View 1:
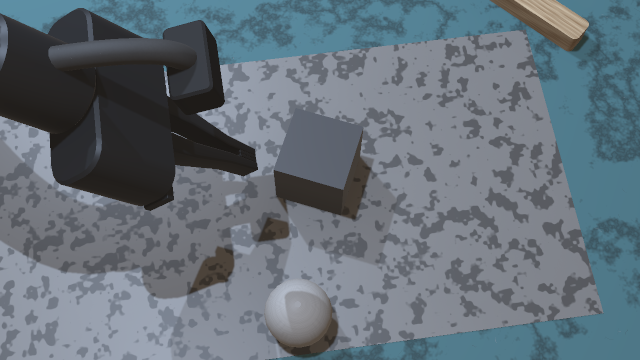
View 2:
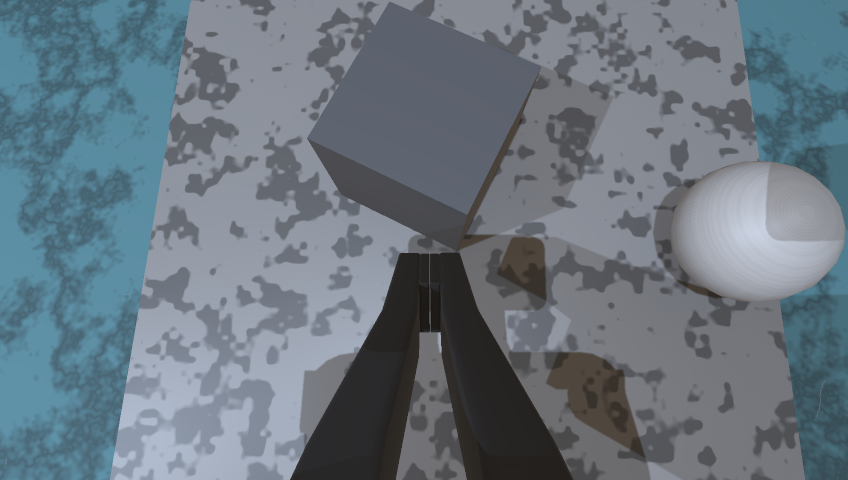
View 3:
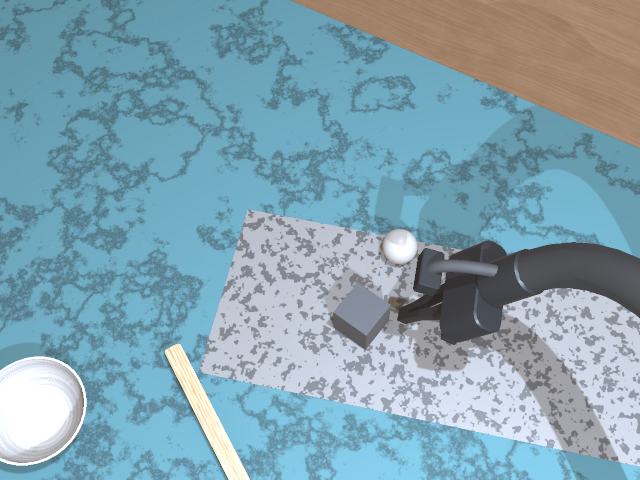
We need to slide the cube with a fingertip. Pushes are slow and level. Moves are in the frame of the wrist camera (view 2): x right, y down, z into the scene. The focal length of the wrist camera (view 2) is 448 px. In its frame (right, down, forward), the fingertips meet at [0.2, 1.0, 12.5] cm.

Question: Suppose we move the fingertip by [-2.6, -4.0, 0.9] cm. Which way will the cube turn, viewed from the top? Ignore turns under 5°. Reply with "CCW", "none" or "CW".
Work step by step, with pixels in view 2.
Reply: The push goes from [429, 275] to [341, 140].
In view 2, it goes mostly up.
The center of mass is at [426, 140]. Projected to the push's height, it's at [426, 109].
The push's line passes left of the center of mass.
Pushing up, left of the center of mass, turns it clockwise.
Answer: CW

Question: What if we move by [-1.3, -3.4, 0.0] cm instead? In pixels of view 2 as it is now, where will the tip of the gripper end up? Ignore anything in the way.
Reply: [384, 155]

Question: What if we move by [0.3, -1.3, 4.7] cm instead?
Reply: [437, 232]
